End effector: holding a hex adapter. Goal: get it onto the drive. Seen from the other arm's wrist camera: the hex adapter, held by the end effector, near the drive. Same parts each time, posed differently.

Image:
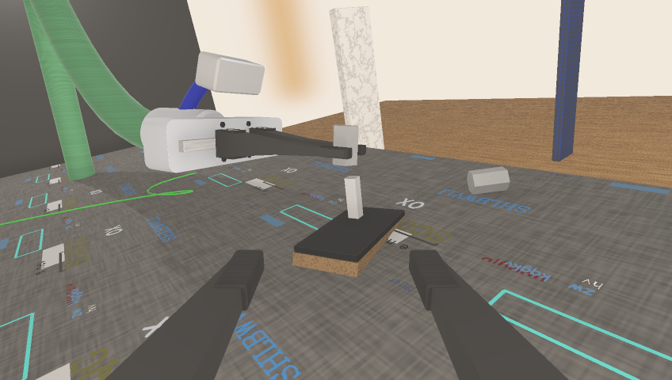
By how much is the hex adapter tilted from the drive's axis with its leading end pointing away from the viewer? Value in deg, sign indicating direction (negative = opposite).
-3
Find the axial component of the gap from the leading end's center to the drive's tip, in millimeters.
11.5 mm

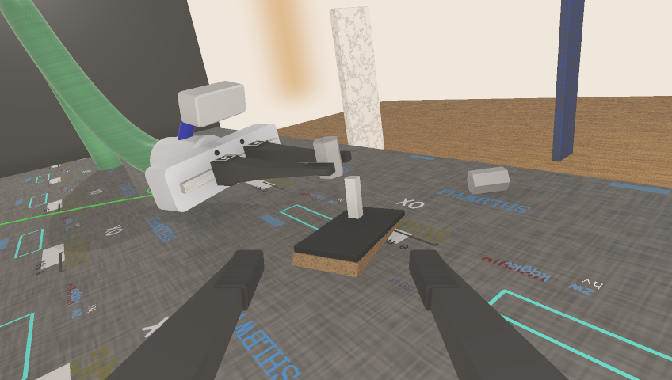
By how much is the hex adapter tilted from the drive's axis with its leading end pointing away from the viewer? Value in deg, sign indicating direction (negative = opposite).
+7
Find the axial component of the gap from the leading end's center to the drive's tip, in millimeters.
1.4 mm

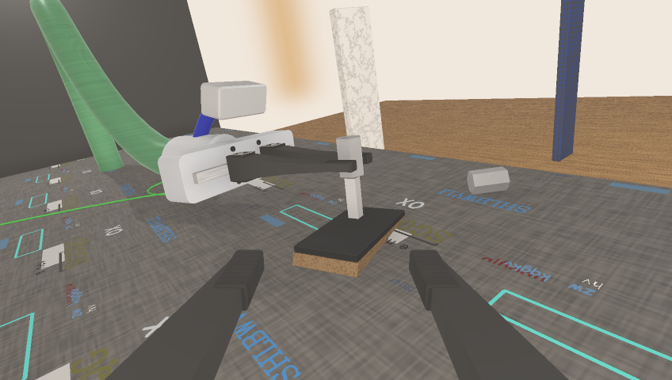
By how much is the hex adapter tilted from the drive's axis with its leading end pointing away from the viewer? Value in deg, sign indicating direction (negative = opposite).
0
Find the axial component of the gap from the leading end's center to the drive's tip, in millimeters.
2.0 mm

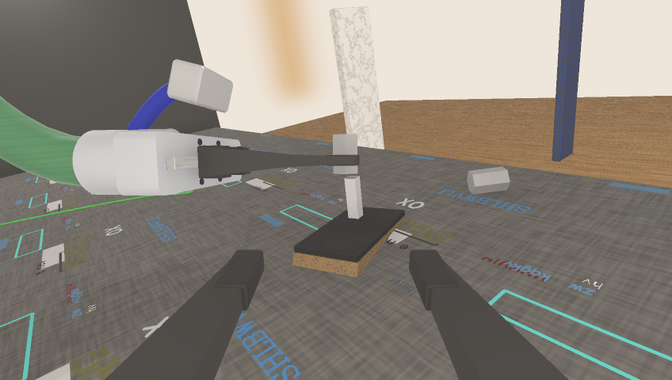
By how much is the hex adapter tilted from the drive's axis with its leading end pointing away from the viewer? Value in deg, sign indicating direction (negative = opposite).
-10
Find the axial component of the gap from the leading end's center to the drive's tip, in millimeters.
4.7 mm

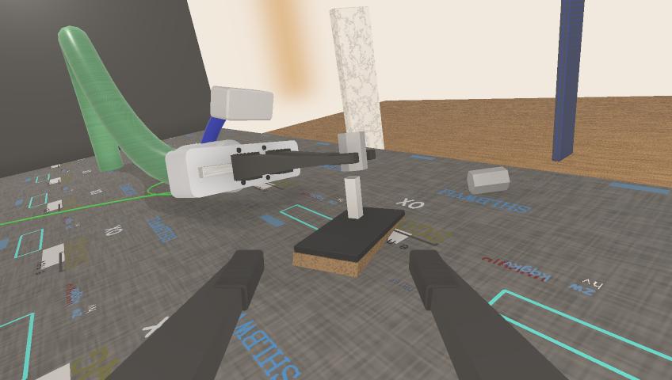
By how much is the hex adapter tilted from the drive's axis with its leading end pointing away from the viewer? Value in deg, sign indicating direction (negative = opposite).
-8
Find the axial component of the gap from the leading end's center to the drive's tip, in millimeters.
4.7 mm

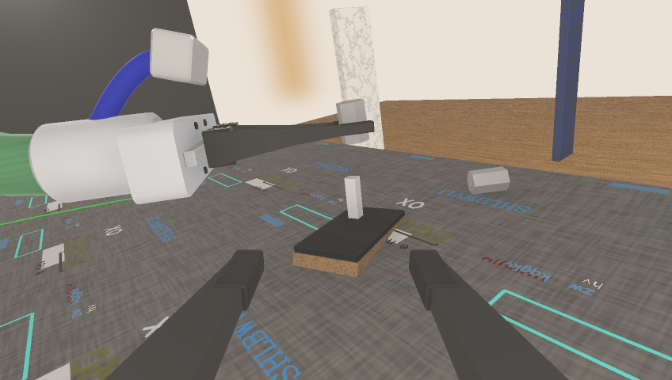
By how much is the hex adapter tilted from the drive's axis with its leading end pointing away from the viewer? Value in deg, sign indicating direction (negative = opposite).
+4
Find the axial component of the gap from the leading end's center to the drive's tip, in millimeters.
29.1 mm

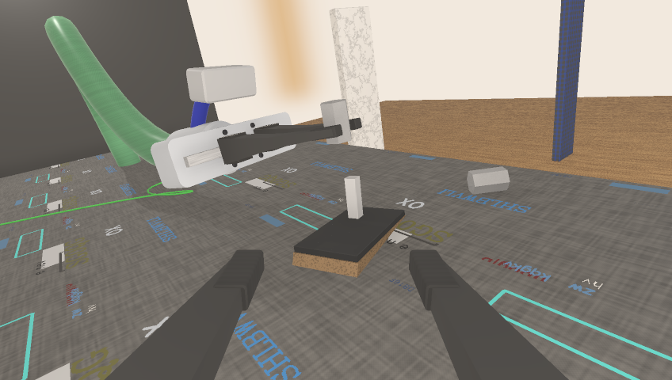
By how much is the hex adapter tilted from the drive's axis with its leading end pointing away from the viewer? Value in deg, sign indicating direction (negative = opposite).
+5
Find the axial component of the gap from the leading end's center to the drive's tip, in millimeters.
30.3 mm

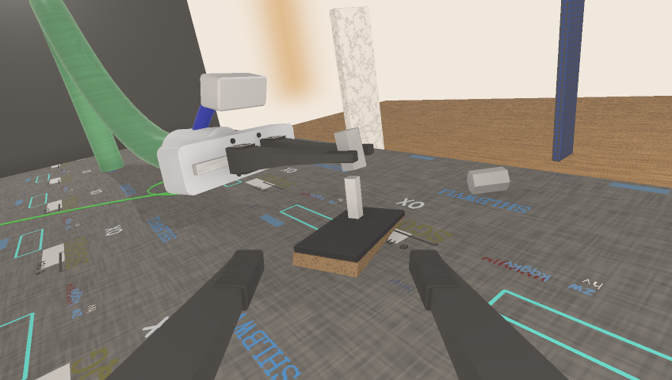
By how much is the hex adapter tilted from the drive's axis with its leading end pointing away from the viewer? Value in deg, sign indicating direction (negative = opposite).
-3
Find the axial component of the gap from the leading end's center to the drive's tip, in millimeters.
7.8 mm
